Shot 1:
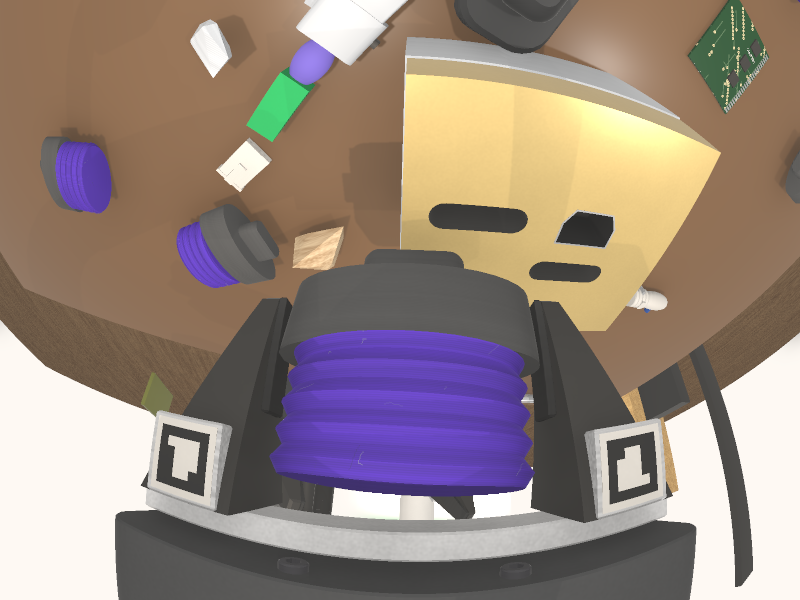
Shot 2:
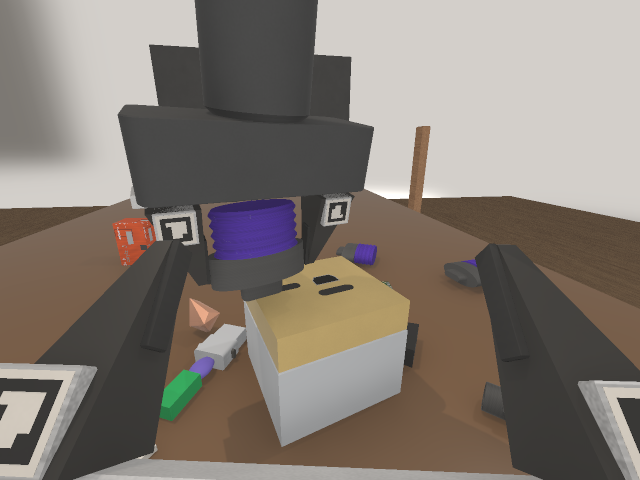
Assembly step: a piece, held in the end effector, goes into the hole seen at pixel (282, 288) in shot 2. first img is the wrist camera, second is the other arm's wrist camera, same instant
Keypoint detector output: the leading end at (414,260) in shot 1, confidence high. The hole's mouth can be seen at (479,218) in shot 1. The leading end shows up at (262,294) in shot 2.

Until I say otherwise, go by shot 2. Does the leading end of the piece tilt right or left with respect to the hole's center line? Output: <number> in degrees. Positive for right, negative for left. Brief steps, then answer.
Leading end at (262,294)
50 mm back along its center line: (254,217)
If it were straight, that would be at (257,217)
The difference has a component of 3.1 px left
At about 1.78 px/mm, that's 3.1 / 1.78 = 1.7 mm
Its rear end leans asin(1.7 / 50) = 2° that way, so its leading end points right
Answer: 2
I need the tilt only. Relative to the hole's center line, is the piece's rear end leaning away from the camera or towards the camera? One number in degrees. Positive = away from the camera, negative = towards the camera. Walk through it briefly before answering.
If it were straight, the piece would be seen about 61° from end-on
It's seen about 60° from end-on
Its rear end leans 61 - 60 = 1° towards the camera, so its leading end points away from the camera
Answer: -1
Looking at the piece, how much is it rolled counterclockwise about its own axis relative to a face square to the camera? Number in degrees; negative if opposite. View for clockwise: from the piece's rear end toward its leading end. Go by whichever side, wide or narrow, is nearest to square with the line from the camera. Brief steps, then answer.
Across its leading end, its midline runs from (243,299) to (281,289)
Square to the camera, that would run from (242,297) to (282,291)
So it's rolled about 15° counterclockwise
Answer: 15
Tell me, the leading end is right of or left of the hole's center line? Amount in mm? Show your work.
Leading end at (262,294), hole at (282,288)
Gap along the axis ≈ 5.0 mm
Pushed straight in, it lands at (263,301)
Its miss has a component of 19.4 px left
Scale that way ≈ 1.52 px/mm
Offset = 19.4 / 1.52 = 12.8 mm
Answer: Left, 12.8 mm
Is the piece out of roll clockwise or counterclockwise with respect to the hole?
Counterclockwise
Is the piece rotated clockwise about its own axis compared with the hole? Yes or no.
No
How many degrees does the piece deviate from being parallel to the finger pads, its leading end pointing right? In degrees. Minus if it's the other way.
2
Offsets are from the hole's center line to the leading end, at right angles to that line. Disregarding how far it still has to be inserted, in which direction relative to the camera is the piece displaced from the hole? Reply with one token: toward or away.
toward
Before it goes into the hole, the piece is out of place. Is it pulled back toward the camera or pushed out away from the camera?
Pulled back
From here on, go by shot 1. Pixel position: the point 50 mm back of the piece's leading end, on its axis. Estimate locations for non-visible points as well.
(402,451)
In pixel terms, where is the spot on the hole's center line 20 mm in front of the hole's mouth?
(492,274)
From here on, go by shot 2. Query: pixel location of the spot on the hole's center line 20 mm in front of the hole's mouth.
(281,261)
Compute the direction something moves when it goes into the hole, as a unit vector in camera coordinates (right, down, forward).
[-0.01, 0.95, 0.31]
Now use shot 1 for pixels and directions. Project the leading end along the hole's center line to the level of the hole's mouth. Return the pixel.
(414,247)
